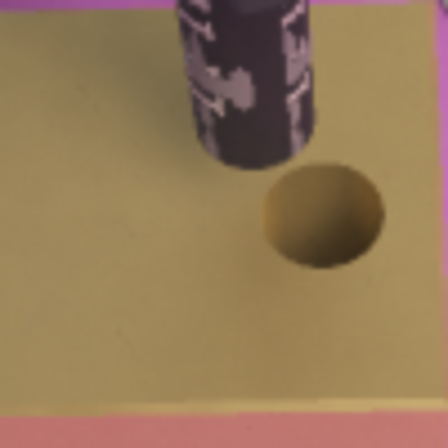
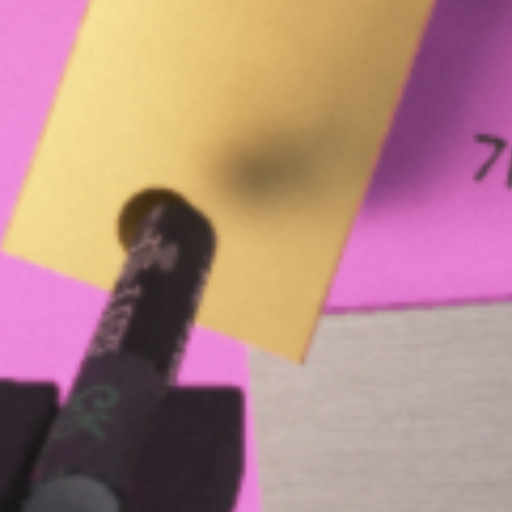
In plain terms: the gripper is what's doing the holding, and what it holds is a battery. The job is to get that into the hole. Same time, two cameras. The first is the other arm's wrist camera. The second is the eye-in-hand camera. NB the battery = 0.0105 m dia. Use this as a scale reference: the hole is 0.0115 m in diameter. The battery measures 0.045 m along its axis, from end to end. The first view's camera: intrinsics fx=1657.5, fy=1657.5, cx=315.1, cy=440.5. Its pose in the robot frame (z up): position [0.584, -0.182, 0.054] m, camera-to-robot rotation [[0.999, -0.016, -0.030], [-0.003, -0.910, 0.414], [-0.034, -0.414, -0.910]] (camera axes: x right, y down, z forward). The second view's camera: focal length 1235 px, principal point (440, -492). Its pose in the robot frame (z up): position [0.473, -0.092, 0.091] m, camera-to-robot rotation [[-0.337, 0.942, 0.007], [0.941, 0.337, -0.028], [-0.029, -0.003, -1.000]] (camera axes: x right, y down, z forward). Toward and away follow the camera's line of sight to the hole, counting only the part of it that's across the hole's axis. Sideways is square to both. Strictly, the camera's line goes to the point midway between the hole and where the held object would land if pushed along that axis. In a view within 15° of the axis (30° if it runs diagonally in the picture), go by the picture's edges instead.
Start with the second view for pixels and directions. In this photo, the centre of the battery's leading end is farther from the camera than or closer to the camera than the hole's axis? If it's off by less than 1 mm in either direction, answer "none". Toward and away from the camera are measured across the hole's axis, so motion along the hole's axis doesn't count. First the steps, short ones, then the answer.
The second view: tip at (177, 241), hole at (158, 228)
The first view: tip at (255, 123), hole at (322, 214)
Let g be the gap along the axis, d the offset away from the second view's camera, and s the offset to the right in the second view
s ≈ 3.0 mm
In the second view it looks 0.4 mm out along the axis: 0.54 g + 0.84 d - 0.01 s = 0.4
In the first view it looks -5.4 mm across the axis (right is positive): 0.99 d + 0.1 s = -5.4
Solving: g = 9.8 mm, d = -5.8 mm
Final answer: Closer

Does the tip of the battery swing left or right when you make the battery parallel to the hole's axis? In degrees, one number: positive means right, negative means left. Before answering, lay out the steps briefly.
Tip at (177, 241)
30 mm back along its center line: (113, 414)
If it were straight, that would be at (107, 411)
The difference has a component of 6.7 px right
At about 9.64 px/mm, that's 6.7 / 9.64 = 0.7 mm
Its tail end leans asin(0.7 / 30) = 1° that way, so its tip points left
Final answer: +1
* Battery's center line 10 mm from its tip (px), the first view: (247, 49)
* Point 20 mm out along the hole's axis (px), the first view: (315, 82)
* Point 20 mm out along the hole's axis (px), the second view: (115, 324)
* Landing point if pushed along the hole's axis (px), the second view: (194, 198)
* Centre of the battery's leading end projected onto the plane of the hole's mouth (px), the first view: (262, 185)

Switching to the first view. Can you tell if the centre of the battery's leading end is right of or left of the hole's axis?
Left

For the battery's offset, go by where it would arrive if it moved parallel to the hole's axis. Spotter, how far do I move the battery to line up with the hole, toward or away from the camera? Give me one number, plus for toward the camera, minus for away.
+3.7 mm
